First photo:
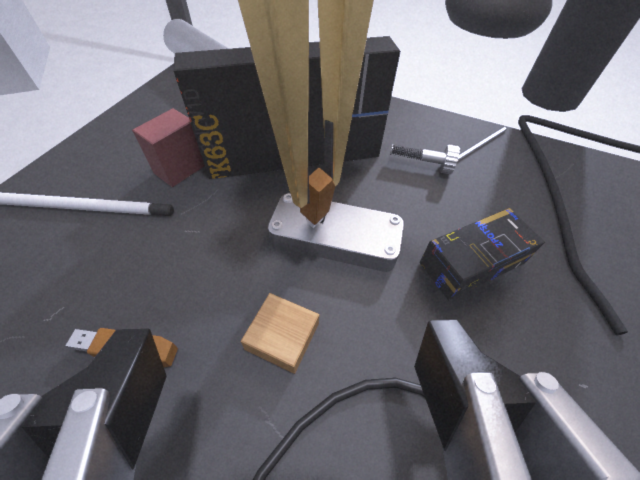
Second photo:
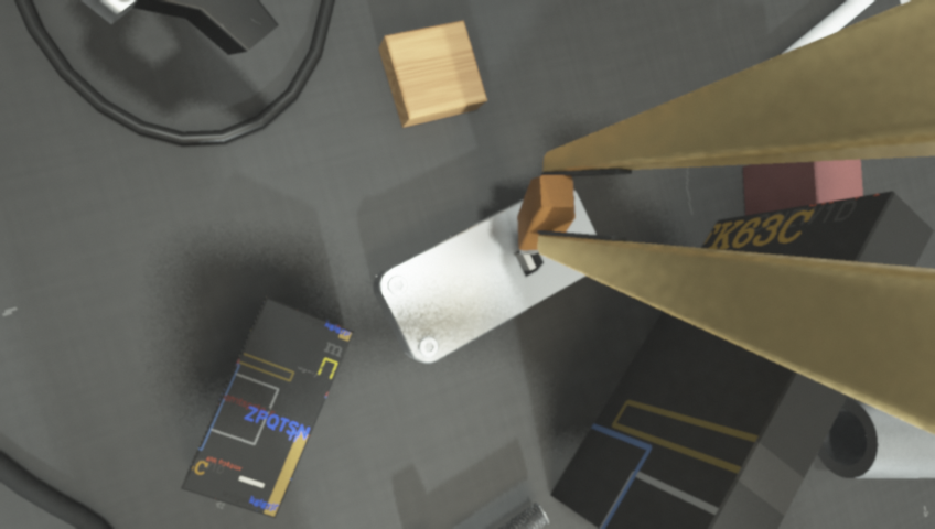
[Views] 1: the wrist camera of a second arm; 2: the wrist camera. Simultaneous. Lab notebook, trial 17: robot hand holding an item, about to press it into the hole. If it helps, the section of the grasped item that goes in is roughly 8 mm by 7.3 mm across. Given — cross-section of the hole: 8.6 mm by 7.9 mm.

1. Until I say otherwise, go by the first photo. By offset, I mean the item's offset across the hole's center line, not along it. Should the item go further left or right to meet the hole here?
right
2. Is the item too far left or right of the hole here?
left
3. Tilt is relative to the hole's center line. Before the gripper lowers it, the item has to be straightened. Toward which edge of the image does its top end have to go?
Left
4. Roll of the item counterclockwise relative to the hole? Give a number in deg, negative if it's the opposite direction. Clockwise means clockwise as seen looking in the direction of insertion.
-28.0
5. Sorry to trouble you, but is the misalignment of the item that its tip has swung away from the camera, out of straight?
Yes
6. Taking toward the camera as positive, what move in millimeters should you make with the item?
-4.8 mm
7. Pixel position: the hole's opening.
(318, 216)
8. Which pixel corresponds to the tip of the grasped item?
(313, 219)
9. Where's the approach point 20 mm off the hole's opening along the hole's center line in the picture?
(319, 192)
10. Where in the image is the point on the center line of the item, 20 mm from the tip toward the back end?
(315, 205)
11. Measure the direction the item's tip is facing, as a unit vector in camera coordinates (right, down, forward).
[-0.07, 0.31, 0.95]
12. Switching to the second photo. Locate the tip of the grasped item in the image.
(530, 242)
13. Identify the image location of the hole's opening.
(529, 260)
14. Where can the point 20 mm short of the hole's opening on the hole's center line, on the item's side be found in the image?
(555, 256)
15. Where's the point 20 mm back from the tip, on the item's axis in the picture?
(540, 223)
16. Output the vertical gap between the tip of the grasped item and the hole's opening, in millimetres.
3.3
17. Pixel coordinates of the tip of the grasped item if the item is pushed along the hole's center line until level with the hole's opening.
(526, 243)
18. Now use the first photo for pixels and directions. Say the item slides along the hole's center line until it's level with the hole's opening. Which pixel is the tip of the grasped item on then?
(313, 223)
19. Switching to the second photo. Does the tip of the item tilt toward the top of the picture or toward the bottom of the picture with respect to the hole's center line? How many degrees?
13.8 degrees down
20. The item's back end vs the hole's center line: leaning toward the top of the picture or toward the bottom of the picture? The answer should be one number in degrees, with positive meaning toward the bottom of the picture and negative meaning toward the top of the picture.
-13.8
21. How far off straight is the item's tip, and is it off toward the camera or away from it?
12.1°, away from the camera
